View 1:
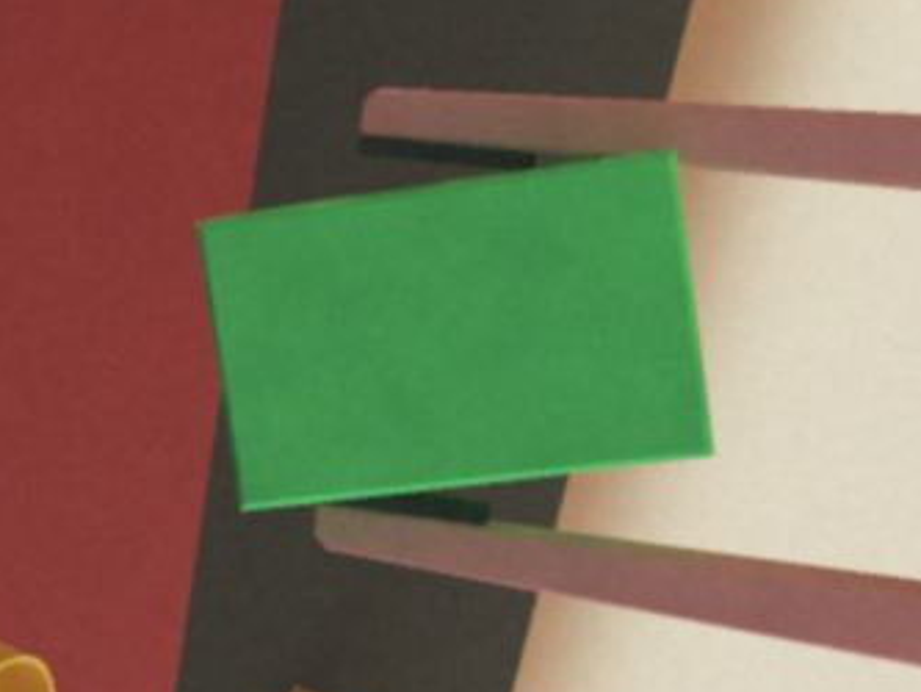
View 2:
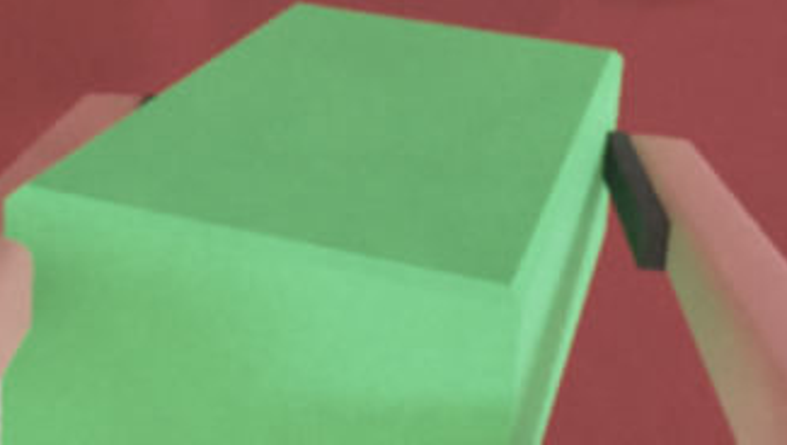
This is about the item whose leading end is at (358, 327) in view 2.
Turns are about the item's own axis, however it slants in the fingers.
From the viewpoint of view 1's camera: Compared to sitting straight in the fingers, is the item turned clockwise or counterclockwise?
counterclockwise
